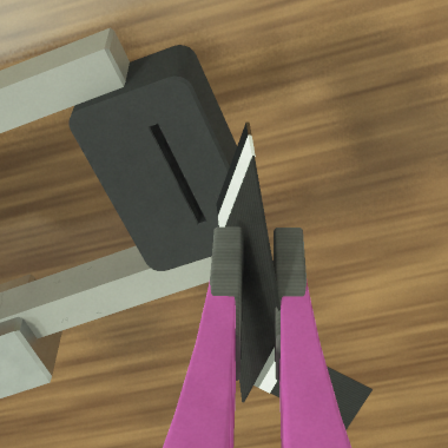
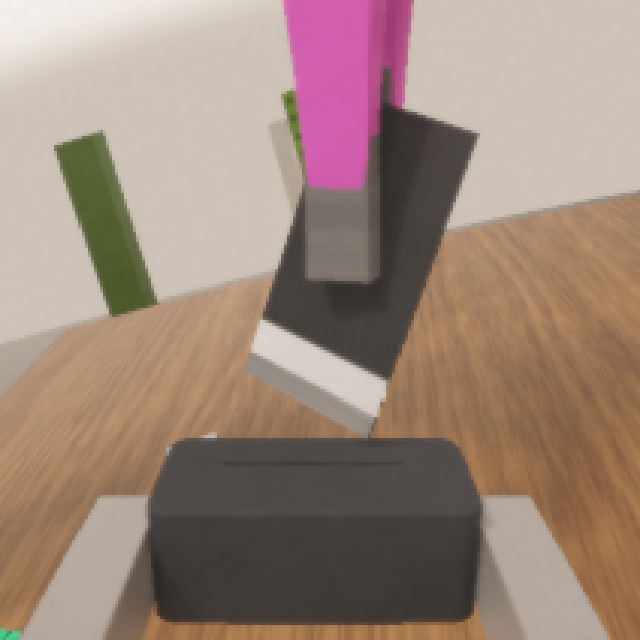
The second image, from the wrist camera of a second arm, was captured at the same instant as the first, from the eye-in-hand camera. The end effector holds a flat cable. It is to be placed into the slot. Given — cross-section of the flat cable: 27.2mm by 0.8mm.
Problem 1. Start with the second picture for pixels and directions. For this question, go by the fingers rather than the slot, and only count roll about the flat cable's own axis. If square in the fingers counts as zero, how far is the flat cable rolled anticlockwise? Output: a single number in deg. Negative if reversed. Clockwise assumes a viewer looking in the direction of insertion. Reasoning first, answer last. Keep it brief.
Across its tip, its midline runs from [246, 372] to [366, 437]
Square in the fingers, that would run from [236, 374] to [375, 433]
So it's rolled about 16° clockwise
Answer: -16

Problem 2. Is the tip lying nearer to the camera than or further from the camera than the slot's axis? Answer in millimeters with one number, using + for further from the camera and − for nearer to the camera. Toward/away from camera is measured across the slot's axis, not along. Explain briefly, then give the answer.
The second picture: tip at [304, 403], slot at [310, 462]
The first picture: tip at [232, 165], slot at [178, 176]
Let g be the gap along the axis, d the offset away from the second picture's camera, and s the offset to the right in the second picture
s ≈ -0.9 mm
In the second picture it looks 10.0 mm out along the axis: 0.93 g + 0.38 d = 10.0
In the first picture it looks 11.6 mm across the axis (right is positive): 0.87 d + 0.5 s = 11.6
Solving: g = 5.1 mm, d = 13.9 mm
Answer: +13.9

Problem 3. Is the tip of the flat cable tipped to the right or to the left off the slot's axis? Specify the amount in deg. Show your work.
Tip at [304, 403]
50 mm back along its center line: [400, 120]
If it were straight, that would be at [303, 104]
The difference has a component of 97.5 px to the right
At about 6.33 px/mm, that's 97.5 / 6.33 = 15.4 mm
Its rear end leans asin(15.4 / 50) = 18° that way, so its tip points to the left
Answer: left, 18°

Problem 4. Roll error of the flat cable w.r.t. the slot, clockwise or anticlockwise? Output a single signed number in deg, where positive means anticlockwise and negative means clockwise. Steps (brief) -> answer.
Across its tip, its midline runs from [246, 372] to [366, 437]
Matched to the slot, that would run from [230, 380] to [377, 425]
So it's rolled about 35° clockwise
Answer: -35
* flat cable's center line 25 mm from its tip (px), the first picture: [245, 253]
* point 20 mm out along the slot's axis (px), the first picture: [173, 224]
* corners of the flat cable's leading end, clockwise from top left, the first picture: [245, 123], [249, 123], [219, 202], [216, 202]
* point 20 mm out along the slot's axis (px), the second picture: [310, 338]
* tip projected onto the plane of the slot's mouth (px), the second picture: [304, 431]
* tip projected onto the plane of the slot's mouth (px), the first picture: [232, 153]
